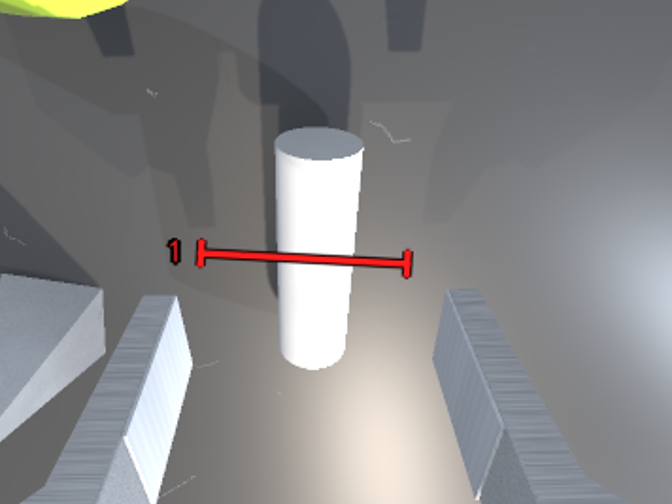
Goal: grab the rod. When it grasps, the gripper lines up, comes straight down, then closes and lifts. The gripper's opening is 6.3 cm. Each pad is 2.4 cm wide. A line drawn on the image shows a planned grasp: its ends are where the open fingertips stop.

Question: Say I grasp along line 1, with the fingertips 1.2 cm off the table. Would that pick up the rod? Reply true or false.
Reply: true
